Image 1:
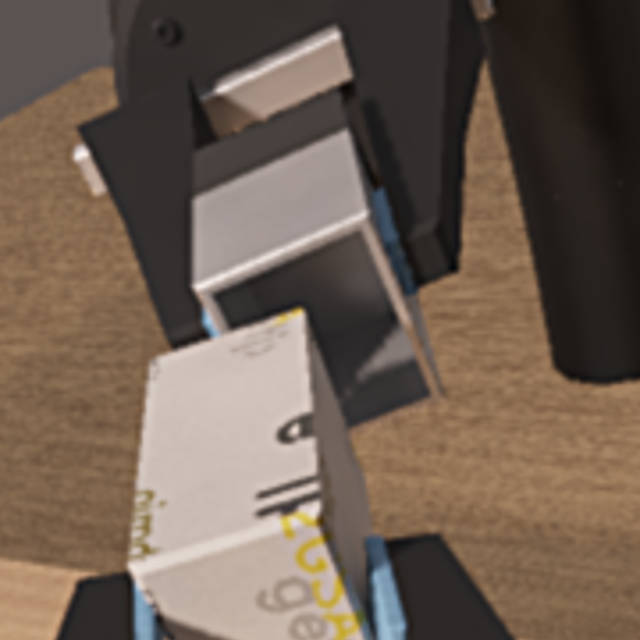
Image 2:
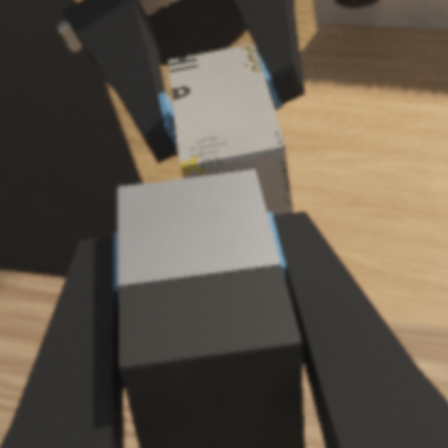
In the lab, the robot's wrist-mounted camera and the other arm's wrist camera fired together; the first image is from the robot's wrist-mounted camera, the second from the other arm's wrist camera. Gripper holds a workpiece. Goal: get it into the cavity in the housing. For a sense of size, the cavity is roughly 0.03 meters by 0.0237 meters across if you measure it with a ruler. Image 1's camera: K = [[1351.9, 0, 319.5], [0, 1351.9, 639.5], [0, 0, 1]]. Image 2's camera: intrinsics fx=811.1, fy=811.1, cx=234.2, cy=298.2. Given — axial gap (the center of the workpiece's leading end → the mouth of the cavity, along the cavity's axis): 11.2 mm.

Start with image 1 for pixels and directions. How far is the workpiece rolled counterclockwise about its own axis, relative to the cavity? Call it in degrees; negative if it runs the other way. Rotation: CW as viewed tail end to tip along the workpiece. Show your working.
Across its tip, its midline runs from (196, 439) to (328, 396)
Matched to the cavity, that would run from (198, 443) to (326, 391)
So it's rolled about 4° clockwise
Answer: -4
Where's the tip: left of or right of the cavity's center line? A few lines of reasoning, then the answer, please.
Tip at (261, 417), cavity at (325, 346)
Gap along the axis ≈ 11.2 mm
Pushed straight in, it lands at (258, 379)
Its miss has a component of 69.7 px left
Scale that way ≈ 6.61 px/mm
Offset = 69.7 / 6.61 = 10.5 mm
Answer: Left
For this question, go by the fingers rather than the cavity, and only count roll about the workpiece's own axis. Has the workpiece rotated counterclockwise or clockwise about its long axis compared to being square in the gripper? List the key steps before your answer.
Across its tip, its midline runs from (196, 439) to (328, 396)
Square in the fingers, that would run from (191, 424) to (332, 411)
So it's rolled about 14° counterclockwise
Answer: Counterclockwise
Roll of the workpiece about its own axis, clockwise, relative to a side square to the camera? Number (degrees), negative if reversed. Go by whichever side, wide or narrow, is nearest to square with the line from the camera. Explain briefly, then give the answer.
Across its tip, its midline runs from (196, 439) to (328, 396)
Square to the camera, that would run from (190, 419) to (332, 416)
So it's rolled about 19° counterclockwise
Answer: -19
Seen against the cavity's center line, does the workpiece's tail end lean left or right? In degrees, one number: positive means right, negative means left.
-1
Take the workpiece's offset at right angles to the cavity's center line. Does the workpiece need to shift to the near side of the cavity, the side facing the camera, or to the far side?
near
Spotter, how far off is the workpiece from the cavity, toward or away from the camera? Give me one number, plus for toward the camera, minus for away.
-4.2 mm
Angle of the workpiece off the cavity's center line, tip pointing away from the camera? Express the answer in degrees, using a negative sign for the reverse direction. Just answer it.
3
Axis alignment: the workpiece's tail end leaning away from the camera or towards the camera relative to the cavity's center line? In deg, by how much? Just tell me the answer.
Towards, 3 degrees
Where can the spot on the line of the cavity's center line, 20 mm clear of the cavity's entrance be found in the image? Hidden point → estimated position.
(336, 416)
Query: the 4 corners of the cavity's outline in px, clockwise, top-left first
(210, 293), (361, 227), (432, 395), (293, 452)
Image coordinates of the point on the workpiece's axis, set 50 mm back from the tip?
(267, 626)
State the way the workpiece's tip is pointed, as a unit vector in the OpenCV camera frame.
[-0.05, -0.62, 0.79]
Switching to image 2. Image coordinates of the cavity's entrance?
(196, 246)
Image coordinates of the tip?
(243, 213)
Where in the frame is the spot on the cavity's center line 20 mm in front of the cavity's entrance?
(189, 196)
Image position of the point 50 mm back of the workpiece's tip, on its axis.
(220, 104)
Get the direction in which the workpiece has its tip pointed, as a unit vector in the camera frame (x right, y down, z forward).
[0.11, 0.66, -0.74]
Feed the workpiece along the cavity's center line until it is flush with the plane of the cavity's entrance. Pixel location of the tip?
(249, 242)
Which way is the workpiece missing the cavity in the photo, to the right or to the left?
It's missing it to the right.
